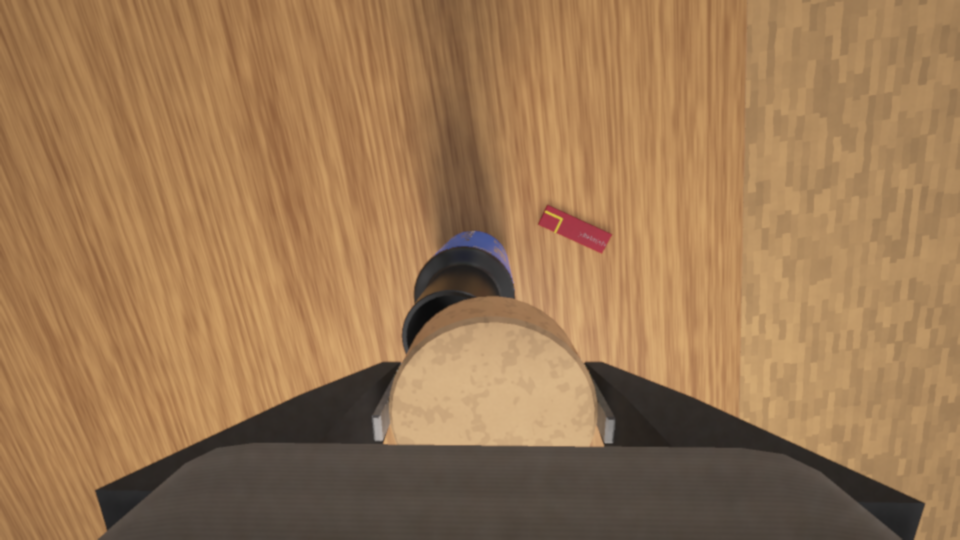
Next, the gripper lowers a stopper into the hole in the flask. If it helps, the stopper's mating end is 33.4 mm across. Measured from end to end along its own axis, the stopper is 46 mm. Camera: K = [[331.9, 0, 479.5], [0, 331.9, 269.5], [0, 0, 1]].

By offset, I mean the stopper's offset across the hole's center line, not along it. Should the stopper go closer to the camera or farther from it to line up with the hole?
Farther

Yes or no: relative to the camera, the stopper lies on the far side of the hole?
No

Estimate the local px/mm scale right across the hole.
2.7

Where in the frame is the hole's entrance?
[451, 339]

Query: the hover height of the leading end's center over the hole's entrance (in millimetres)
2.7 mm

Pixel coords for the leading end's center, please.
[491, 335]

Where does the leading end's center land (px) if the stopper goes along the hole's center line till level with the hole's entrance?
[491, 332]

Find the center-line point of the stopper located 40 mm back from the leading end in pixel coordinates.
[492, 402]

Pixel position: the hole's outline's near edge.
[458, 295]

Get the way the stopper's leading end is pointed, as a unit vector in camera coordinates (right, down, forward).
[0.03, -0.21, 0.98]

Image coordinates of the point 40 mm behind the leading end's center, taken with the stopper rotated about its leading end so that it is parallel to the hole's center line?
[490, 403]

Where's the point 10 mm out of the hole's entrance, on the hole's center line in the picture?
[447, 351]

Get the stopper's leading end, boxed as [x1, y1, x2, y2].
[455, 301, 527, 368]
